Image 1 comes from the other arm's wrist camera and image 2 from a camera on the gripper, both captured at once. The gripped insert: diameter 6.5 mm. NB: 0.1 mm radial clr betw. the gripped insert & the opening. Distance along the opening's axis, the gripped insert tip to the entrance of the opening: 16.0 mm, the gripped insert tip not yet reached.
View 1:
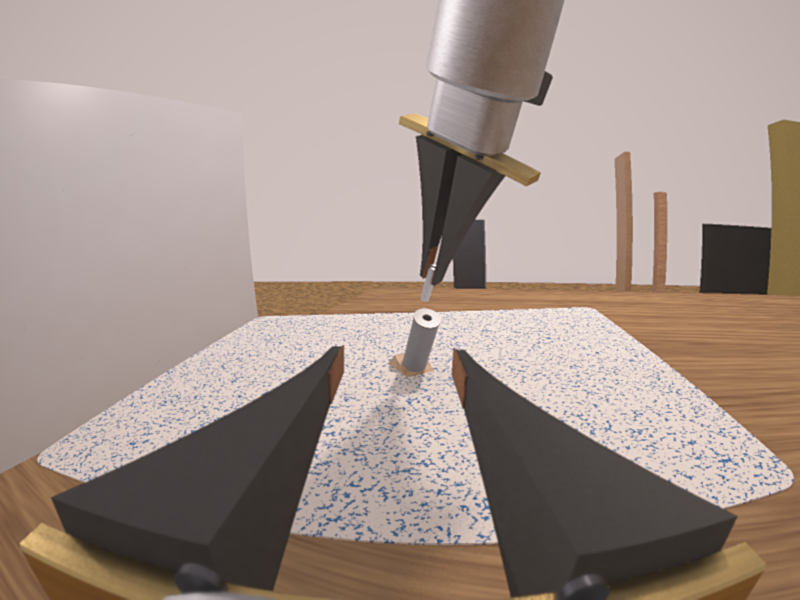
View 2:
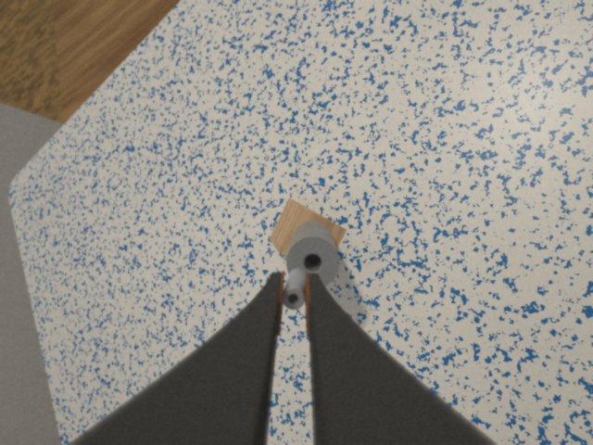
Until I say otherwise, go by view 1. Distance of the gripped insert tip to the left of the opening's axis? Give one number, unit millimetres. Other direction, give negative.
+5.5

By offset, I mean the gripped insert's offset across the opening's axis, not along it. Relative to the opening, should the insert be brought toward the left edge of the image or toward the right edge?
It should be brought toward the right edge.

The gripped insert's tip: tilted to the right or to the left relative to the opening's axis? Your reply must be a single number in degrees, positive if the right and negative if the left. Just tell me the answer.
-1

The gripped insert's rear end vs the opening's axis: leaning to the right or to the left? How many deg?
right, 1°

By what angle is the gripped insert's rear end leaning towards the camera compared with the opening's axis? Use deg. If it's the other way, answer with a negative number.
-2

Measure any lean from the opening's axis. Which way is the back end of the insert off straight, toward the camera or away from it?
Away from the camera, by 2°.

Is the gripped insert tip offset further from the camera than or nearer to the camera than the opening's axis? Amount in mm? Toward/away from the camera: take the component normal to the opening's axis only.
further, 1.0 mm
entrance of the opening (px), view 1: [427, 317]
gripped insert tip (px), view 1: [424, 298]
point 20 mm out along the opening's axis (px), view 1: [433, 297]
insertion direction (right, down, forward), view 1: [-0.16, 0.76, 0.63]
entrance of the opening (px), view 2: [312, 263]
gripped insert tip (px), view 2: [297, 277]
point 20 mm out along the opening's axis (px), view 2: [312, 275]
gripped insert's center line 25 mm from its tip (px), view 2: [293, 295]
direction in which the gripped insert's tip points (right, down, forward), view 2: [0.04, -0.08, 1.00]
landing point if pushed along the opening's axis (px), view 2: [298, 267]
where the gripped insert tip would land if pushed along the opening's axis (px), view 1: [420, 314]
